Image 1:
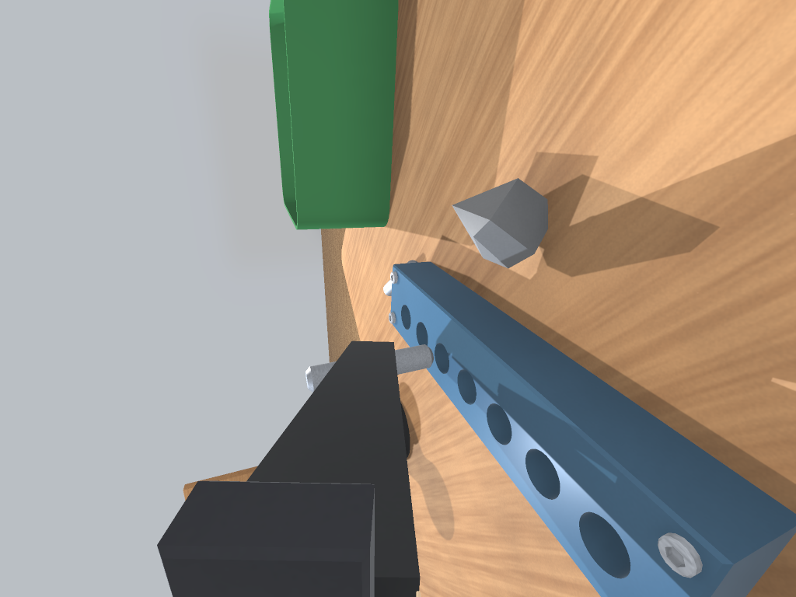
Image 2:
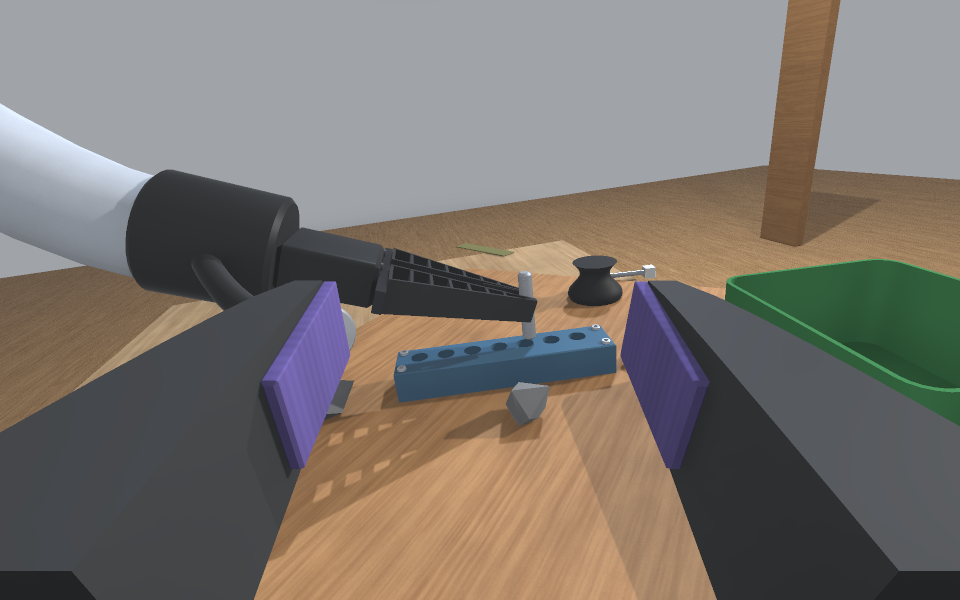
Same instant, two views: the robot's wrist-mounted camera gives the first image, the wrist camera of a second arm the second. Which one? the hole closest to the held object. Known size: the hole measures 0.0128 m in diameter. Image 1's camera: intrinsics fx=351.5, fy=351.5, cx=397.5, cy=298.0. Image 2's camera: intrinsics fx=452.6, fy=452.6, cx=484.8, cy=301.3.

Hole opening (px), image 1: [441, 358]
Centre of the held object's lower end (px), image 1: [430, 355]
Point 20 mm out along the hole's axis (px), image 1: [396, 366]
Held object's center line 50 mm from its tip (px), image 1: [307, 380]
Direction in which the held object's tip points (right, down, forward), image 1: [0.93, -0.13, 0.33]
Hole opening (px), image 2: [524, 343]
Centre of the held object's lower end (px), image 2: [529, 338]
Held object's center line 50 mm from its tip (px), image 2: [524, 272]
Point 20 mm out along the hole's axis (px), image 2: [522, 318]
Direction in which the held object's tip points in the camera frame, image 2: [0.10, 0.94, 0.33]
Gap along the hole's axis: 3 mm
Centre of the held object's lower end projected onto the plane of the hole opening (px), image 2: [529, 342]
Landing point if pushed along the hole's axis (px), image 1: [437, 354]

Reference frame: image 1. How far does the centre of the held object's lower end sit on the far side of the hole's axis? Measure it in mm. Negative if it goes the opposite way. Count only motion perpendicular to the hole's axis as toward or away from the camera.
3

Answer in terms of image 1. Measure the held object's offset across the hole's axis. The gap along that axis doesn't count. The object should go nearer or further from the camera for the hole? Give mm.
Nearer, 3 mm.

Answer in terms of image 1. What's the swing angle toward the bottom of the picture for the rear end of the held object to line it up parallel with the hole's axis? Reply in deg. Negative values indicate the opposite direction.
-1.4

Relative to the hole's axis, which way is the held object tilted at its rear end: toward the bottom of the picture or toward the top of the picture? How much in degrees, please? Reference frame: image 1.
Down, 1.4°

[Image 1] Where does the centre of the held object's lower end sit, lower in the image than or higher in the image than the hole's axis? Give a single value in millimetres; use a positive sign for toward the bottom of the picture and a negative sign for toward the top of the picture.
-2

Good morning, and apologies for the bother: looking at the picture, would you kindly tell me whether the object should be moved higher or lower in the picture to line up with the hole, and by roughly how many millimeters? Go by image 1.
Lower, by 2 mm

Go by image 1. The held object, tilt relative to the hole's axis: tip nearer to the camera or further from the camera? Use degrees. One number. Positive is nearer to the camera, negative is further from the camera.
1.4
